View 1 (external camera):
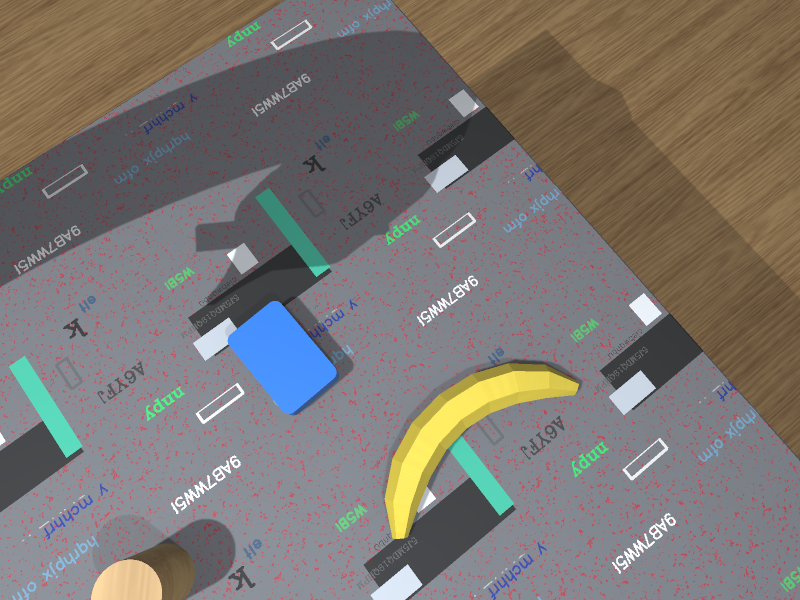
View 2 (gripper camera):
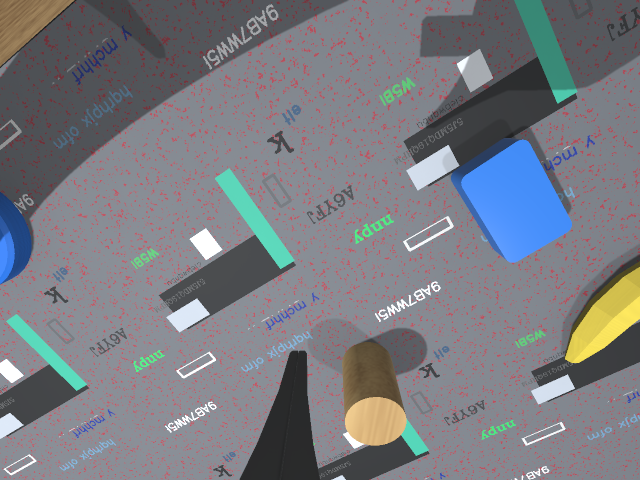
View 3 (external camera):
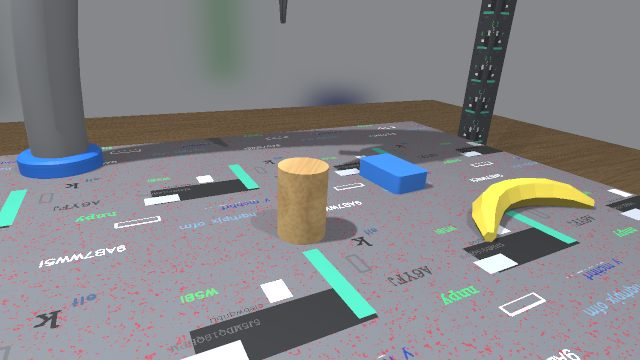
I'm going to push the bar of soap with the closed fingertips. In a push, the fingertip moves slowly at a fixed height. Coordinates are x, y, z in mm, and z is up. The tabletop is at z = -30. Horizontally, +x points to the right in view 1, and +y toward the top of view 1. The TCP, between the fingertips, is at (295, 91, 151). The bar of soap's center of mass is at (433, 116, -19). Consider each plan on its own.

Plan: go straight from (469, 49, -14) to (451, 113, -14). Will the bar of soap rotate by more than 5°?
Yes.

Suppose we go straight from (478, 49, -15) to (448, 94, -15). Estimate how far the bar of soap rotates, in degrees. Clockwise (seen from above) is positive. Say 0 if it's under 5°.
0

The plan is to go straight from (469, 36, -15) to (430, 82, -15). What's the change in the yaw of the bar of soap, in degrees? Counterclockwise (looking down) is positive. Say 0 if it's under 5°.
-10

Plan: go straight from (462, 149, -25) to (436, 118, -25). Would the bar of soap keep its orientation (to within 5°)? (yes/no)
yes

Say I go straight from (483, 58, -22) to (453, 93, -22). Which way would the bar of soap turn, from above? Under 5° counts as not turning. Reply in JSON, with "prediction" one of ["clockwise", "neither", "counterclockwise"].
{"prediction": "neither"}

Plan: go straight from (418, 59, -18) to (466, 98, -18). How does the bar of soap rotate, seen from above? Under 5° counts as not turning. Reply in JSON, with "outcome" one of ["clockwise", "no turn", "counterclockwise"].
{"outcome": "counterclockwise"}

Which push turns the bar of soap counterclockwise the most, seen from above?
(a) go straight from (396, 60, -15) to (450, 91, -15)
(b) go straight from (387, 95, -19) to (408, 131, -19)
(a)

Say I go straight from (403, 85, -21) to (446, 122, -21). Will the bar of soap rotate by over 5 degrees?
Yes

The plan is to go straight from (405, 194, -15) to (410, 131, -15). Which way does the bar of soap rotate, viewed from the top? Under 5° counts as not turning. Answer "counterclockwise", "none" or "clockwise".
counterclockwise

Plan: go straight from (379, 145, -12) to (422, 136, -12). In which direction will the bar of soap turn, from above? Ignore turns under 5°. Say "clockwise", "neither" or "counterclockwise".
clockwise

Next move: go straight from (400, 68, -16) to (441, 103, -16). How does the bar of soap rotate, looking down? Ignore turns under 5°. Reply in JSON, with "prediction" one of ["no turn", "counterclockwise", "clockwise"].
{"prediction": "counterclockwise"}

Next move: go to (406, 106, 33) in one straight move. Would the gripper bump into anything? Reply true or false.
false

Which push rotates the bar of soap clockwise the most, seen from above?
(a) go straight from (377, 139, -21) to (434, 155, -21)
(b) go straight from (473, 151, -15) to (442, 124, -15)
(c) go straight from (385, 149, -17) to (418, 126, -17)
(a)

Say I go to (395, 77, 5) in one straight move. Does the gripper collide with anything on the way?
No.
